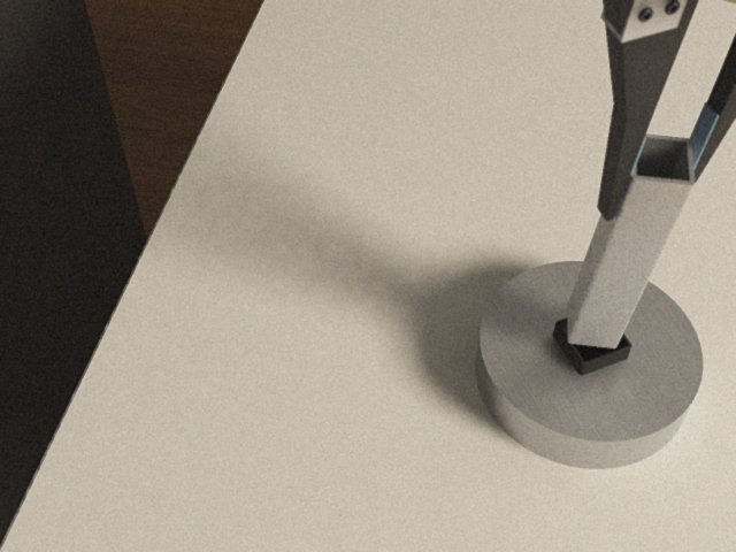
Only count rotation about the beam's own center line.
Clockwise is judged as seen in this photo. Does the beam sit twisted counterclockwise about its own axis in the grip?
No
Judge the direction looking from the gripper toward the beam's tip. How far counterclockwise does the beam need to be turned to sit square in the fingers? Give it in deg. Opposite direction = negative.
30
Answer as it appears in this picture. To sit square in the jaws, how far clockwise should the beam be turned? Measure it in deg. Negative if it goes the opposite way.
-30
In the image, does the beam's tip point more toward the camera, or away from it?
Away
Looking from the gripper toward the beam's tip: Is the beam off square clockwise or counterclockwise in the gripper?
Clockwise
